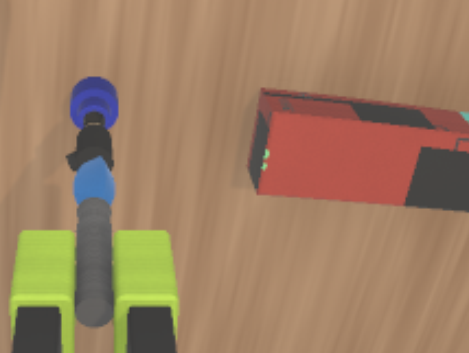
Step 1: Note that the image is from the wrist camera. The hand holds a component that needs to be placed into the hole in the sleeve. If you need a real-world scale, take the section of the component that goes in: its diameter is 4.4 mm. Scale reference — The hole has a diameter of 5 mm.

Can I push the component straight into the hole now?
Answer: Yes. It's lined up and straight, so guide it straight in.
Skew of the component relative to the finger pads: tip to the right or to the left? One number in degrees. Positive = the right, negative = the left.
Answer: 0.0
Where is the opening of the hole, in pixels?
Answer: (94, 121)
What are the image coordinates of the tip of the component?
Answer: (94, 130)
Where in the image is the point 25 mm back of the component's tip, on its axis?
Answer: (94, 183)
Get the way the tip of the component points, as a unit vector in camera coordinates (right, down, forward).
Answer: [0.00, -0.58, 0.81]
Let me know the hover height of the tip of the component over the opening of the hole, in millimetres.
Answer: 5.0
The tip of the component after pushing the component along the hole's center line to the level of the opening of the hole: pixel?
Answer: (94, 121)
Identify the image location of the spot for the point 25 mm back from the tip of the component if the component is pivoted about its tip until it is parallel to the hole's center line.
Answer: (94, 183)
